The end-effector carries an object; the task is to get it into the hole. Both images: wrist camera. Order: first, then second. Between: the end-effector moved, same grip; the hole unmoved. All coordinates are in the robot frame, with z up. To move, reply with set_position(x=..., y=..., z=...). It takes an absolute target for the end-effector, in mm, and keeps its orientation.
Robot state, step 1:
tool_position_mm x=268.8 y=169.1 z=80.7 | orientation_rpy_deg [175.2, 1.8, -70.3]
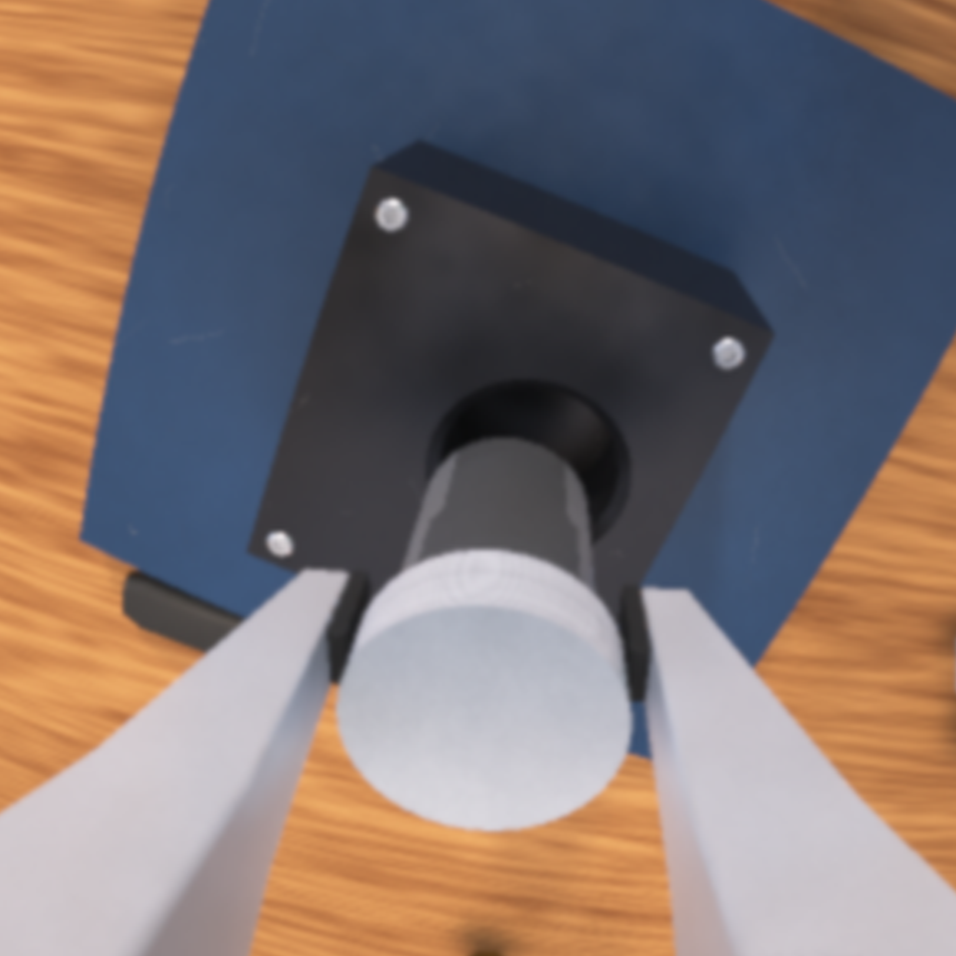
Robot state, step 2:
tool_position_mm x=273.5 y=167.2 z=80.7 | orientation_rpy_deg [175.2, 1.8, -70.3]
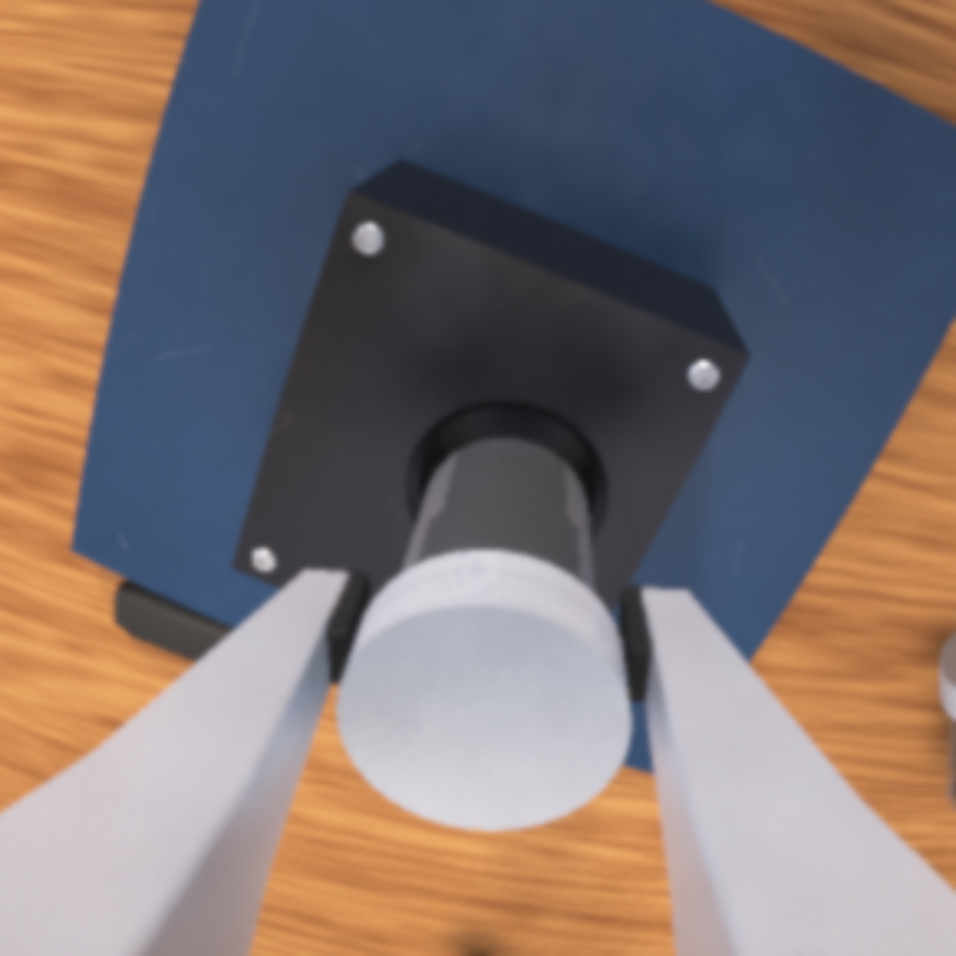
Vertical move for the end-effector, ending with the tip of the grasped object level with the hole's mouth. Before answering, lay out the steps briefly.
Now at x=273.5 y=167.2 z=80.7
Move by x=0.0 y=0.0 z=-4.9
x: 273.5 + 0.0 = 273.5
y: 167.2 + 0.0 = 167.2
z: 80.7 - 4.9 = 75.8
Answer: set_position(x=273.5, y=167.2, z=75.8)
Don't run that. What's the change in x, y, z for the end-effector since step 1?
x=4.7 y=-1.9 z=0.0
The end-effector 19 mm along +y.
set_position(x=273.5, y=186.2, z=80.7)
